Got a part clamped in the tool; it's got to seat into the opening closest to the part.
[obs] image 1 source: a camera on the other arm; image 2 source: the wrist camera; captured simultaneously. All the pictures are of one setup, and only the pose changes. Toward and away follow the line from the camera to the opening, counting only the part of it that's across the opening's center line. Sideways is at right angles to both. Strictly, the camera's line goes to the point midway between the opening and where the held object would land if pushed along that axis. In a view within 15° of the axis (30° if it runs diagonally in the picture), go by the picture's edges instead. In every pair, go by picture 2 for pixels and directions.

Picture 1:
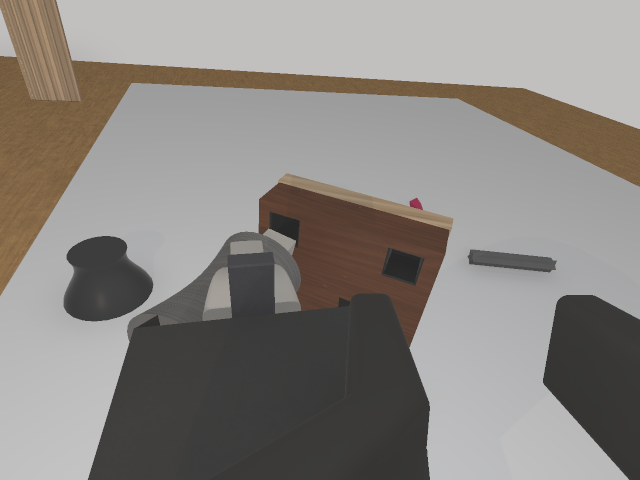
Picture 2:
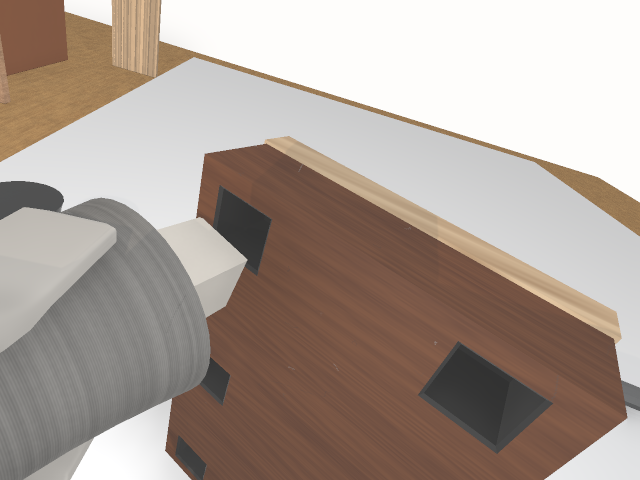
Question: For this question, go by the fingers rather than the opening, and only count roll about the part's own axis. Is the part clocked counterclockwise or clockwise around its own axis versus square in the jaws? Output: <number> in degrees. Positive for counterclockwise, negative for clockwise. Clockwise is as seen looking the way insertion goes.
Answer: -13
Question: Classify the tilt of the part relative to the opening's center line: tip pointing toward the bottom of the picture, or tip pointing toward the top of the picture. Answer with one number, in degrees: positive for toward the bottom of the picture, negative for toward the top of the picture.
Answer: 1
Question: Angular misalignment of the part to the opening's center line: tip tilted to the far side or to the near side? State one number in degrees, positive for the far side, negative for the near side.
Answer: 3
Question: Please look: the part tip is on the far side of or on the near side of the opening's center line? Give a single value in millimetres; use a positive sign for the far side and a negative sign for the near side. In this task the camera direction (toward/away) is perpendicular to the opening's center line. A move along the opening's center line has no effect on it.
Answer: 2
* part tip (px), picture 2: [215, 261]
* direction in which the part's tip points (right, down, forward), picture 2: [0.52, -0.28, 0.81]
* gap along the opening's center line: 9 mm

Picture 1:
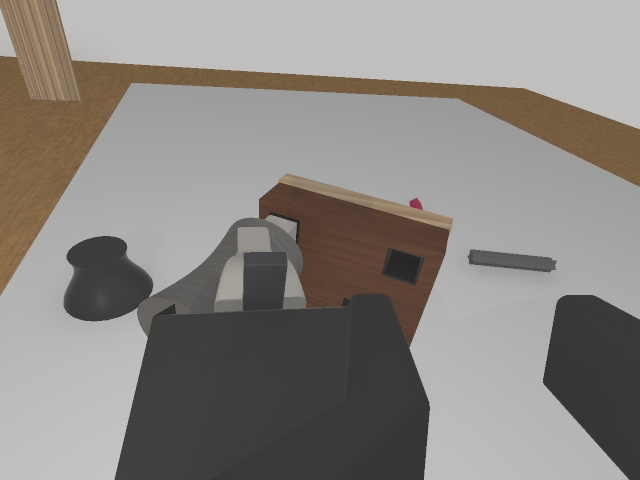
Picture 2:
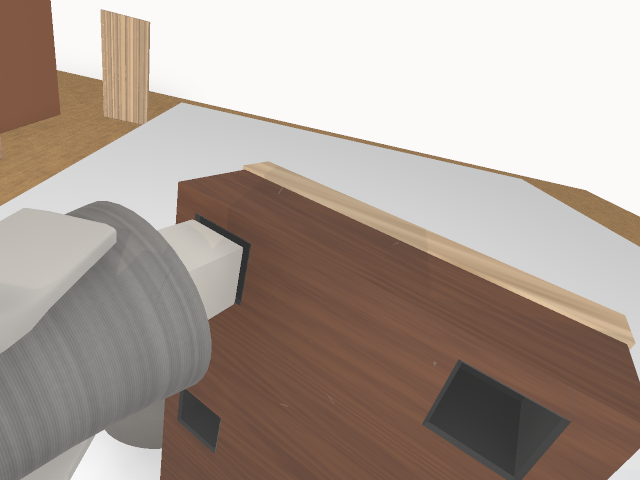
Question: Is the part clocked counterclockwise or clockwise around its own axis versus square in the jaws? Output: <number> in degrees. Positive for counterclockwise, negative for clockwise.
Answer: 2
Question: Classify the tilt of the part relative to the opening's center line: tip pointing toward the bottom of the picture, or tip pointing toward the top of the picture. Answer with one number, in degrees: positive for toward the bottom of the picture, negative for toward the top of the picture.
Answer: 0
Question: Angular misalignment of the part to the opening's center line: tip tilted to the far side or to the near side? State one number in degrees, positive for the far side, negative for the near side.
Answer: 0
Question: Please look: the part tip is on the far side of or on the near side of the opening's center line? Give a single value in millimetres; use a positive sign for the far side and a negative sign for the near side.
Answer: 0
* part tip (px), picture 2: [215, 261]
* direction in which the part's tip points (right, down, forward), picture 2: [0.52, -0.29, 0.80]
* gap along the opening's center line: 1 mm

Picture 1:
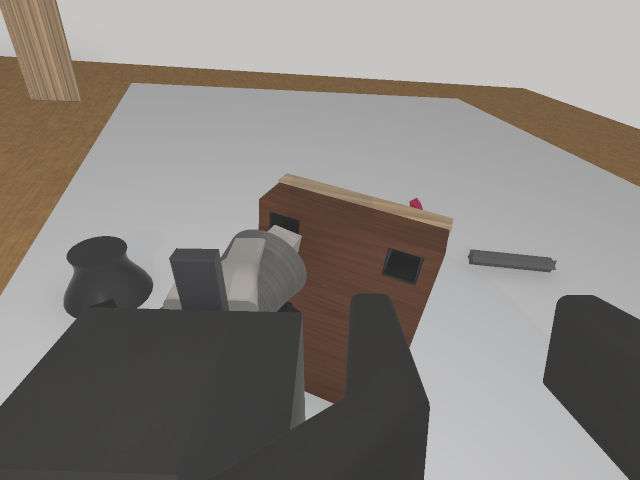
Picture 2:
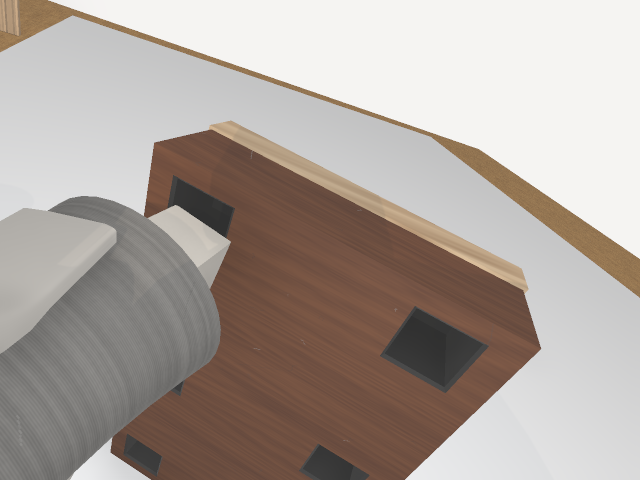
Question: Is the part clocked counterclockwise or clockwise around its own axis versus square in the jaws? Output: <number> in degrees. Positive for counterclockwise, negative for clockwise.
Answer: -13
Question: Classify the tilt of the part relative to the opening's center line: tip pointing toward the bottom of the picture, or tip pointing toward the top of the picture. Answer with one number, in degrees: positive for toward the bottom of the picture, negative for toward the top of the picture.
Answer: 0
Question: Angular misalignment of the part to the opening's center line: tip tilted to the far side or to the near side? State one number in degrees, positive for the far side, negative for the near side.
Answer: 0
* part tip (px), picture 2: [195, 246]
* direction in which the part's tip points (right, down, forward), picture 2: [0.33, -0.40, 0.86]
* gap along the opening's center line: 5 mm

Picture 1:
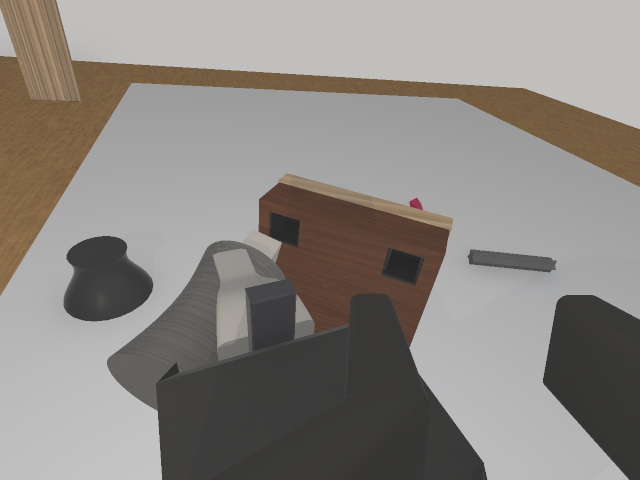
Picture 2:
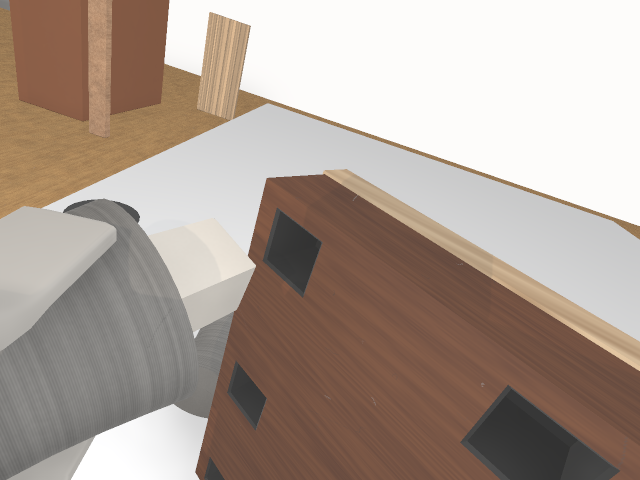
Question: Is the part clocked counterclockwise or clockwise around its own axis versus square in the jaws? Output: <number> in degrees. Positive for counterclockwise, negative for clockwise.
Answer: -14
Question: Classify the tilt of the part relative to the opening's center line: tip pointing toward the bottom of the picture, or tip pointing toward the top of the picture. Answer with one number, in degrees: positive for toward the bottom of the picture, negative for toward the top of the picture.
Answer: -6
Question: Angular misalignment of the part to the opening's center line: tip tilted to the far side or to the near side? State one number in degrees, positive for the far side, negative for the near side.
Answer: 0
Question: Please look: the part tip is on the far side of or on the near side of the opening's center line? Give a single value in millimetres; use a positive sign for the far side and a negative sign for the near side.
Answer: 1
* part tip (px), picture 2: [227, 264]
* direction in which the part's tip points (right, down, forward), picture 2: [0.65, -0.28, 0.71]
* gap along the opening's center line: 19 mm
